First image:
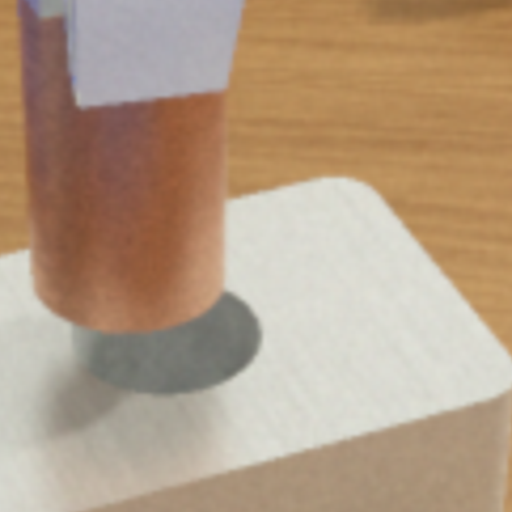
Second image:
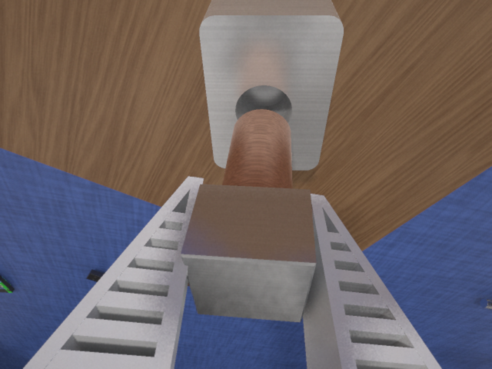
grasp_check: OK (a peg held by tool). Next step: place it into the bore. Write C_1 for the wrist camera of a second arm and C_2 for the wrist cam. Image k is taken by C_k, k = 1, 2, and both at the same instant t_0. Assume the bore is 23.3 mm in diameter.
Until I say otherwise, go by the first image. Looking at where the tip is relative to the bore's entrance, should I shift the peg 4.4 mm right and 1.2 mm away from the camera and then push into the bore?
No. Swing the peg's tail end 2° towards the camera, pivoting on its tip. Then make that move, and guide it straight in.
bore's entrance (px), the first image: [166, 334]
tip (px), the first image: [128, 276]
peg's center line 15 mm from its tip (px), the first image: [126, 167]
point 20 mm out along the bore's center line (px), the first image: [164, 197]
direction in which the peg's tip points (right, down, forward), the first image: [0.00, 0.76, 0.65]
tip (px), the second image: [261, 134]
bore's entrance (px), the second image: [263, 111]
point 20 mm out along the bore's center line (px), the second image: [262, 141]
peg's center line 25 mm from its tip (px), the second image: [258, 177]
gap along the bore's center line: 9.7 mm
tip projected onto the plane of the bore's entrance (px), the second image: [262, 121]
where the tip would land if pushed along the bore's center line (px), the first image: [130, 341]
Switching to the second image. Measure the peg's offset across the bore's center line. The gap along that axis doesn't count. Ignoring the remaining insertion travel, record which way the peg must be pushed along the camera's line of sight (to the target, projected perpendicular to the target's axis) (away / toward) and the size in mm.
Toward, 4.5 mm
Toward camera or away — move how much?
4.5 mm toward the camera.
